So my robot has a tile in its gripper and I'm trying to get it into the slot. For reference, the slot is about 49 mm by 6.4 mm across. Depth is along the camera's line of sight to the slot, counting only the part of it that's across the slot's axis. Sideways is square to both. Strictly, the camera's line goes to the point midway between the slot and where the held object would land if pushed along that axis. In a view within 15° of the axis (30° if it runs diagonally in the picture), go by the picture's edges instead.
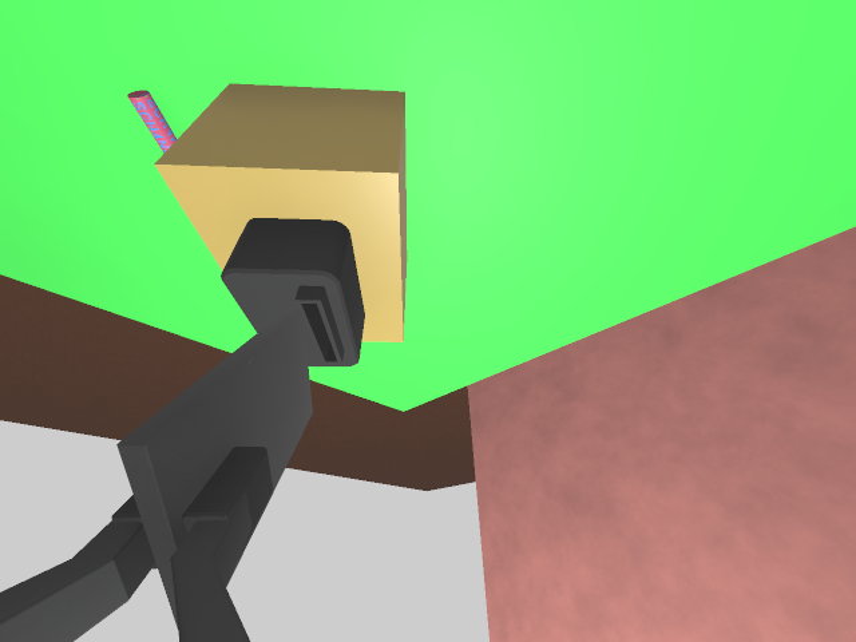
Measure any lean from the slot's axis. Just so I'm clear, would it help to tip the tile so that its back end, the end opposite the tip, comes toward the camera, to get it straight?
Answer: No

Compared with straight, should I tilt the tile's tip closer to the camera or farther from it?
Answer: Closer to the camera.

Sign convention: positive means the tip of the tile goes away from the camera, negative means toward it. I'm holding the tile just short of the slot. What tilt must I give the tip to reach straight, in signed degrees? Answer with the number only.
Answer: -34

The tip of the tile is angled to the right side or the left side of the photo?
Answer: It is angled to the right side.

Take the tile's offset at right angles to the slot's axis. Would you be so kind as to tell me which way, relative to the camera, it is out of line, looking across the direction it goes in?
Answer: Toward the camera

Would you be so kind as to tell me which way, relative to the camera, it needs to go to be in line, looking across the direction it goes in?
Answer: Away from the camera

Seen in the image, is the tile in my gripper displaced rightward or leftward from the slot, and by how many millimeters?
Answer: Leftward, 5 mm

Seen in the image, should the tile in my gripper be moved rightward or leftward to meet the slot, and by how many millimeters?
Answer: Rightward, 5 mm
